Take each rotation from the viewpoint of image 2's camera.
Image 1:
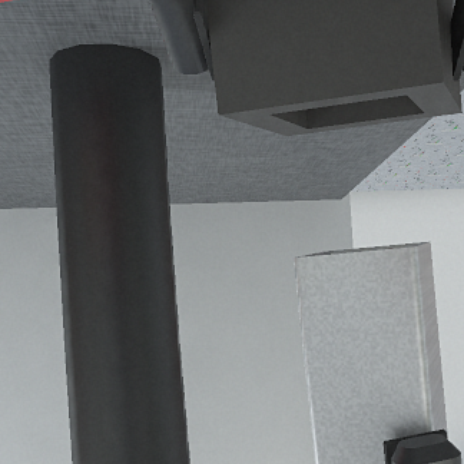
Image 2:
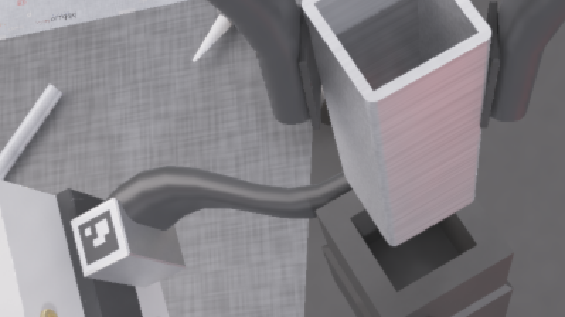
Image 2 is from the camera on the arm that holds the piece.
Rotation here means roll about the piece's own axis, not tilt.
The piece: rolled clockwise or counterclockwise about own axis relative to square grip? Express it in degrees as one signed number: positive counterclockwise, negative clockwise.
31
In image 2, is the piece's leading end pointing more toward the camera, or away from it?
Away
